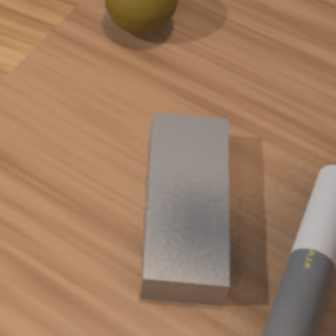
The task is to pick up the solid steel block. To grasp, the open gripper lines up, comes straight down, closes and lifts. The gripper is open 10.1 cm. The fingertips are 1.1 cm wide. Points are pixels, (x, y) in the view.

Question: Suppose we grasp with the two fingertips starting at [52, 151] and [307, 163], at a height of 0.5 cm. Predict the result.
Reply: It's held firmly, and lifts cleanly.
